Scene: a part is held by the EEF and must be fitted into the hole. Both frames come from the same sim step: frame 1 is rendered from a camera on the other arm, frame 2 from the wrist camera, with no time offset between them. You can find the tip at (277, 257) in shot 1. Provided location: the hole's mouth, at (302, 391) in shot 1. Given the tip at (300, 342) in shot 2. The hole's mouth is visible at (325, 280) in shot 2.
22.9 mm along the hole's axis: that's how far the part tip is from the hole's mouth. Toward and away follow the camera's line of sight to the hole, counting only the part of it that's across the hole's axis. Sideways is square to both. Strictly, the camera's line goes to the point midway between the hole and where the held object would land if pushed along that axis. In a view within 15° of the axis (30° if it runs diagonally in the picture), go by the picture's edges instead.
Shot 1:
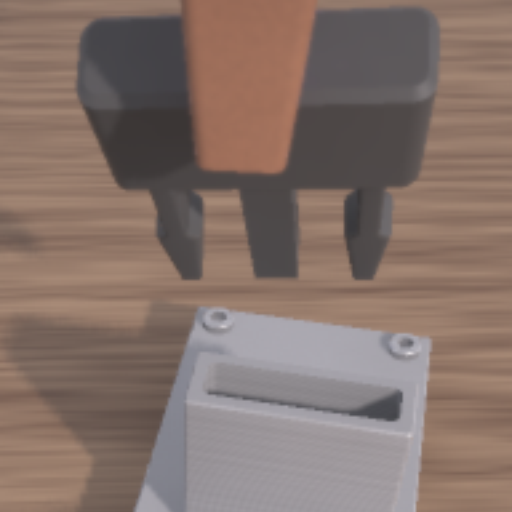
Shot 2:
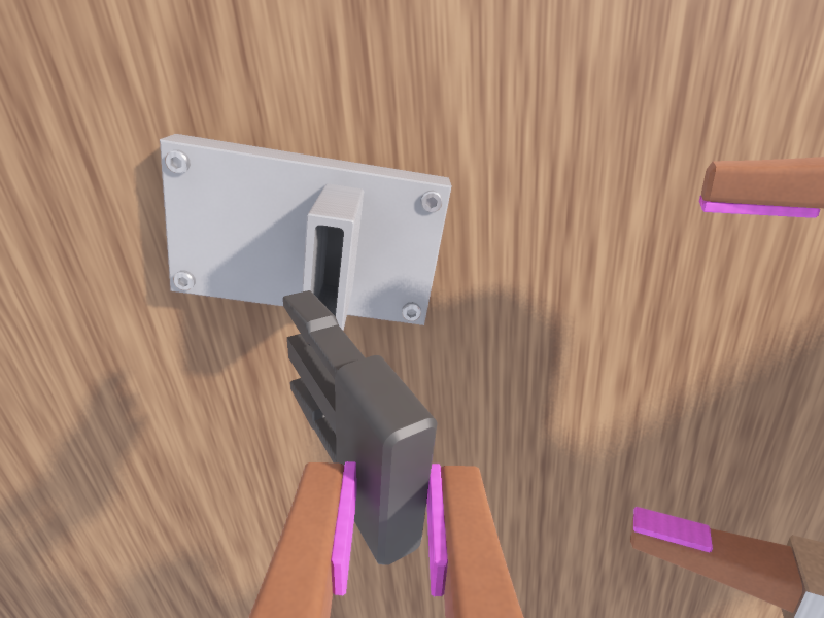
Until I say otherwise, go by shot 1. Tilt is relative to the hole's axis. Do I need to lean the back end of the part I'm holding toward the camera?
No.
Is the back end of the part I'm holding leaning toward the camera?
Yes.
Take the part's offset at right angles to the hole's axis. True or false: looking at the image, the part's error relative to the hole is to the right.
False
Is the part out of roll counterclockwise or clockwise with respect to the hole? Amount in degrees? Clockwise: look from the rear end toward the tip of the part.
Counterclockwise, 7°
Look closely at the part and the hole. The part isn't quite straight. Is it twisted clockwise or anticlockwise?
anticlockwise
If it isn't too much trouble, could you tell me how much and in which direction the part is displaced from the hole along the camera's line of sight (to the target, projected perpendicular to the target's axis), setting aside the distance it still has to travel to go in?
2.5 mm away from the camera
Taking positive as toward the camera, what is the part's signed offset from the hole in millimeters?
-2.5 mm
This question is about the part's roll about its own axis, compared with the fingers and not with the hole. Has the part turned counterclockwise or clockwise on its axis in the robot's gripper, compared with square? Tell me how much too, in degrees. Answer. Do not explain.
Clockwise, 2°
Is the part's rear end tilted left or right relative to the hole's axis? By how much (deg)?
Left, 4°
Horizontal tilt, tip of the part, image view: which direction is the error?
Right
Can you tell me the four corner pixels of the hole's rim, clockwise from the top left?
(209, 361), (403, 389), (399, 422), (200, 393)
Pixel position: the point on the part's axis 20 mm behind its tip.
(269, 193)
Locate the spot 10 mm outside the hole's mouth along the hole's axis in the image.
(308, 342)
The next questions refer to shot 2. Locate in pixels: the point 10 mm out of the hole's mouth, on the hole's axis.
(319, 297)
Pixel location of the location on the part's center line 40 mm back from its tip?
(381, 463)
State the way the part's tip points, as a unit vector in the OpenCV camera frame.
[-0.52, -0.49, 0.70]
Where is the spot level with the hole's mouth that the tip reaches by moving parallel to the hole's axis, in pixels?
(316, 299)
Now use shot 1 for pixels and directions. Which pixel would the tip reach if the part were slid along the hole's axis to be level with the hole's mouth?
(267, 376)
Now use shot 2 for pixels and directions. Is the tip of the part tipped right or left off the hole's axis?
Left
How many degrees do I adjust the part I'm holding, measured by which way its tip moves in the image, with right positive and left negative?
31°
